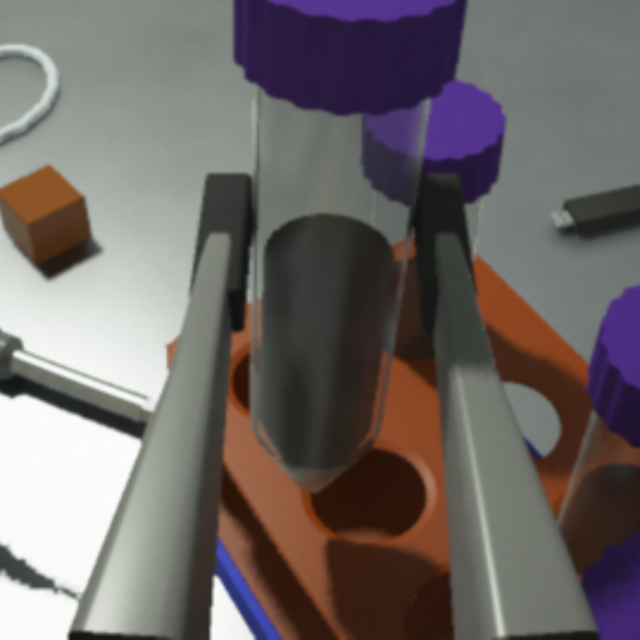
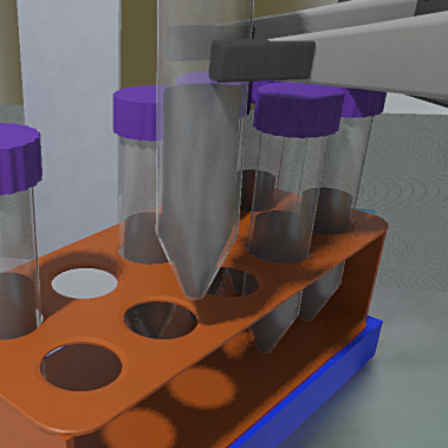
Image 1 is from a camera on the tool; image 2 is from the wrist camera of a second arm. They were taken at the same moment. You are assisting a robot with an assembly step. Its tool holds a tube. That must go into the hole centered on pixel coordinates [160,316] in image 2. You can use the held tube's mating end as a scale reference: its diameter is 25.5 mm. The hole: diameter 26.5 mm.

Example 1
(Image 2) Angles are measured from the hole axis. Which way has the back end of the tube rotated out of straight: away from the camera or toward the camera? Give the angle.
Away from the camera, 3°
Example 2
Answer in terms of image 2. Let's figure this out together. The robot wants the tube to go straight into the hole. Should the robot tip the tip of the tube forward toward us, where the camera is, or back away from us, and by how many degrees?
Back away from us, 3 degrees.
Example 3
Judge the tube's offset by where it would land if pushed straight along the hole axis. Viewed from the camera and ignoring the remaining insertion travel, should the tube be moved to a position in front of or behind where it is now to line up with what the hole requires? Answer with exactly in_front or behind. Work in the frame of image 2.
behind
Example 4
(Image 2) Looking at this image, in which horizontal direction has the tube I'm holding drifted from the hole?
To the right.
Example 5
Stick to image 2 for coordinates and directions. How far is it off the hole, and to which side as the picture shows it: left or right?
11 mm to the right
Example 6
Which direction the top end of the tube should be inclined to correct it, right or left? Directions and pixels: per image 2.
It should be inclined to the right.
